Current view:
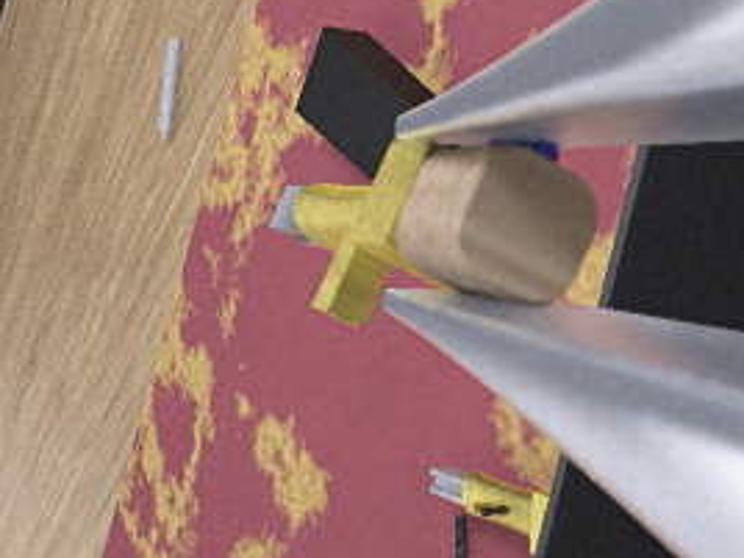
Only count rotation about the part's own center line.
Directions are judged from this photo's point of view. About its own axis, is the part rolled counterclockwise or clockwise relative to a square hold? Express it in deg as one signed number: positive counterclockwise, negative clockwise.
-22

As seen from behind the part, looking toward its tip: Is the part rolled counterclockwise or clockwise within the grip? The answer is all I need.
Clockwise

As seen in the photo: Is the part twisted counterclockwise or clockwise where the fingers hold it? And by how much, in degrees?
22 degrees clockwise
